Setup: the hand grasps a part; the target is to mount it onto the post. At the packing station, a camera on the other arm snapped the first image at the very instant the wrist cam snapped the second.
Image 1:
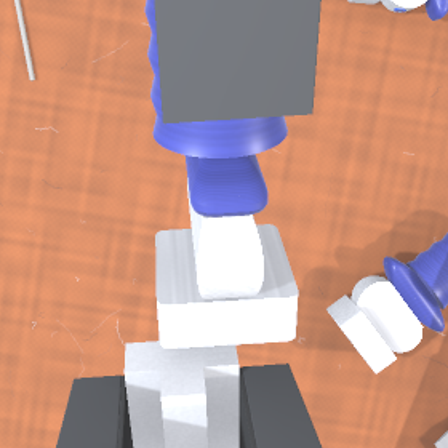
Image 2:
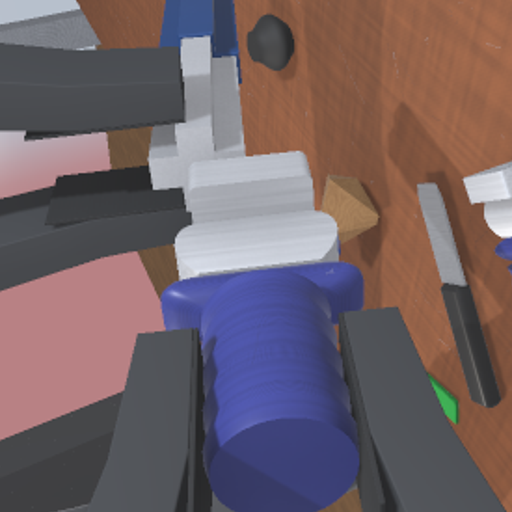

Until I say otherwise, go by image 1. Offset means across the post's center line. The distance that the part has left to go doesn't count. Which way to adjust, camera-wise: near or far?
Near.

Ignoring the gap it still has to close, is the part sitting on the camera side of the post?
No

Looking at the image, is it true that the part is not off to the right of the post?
No
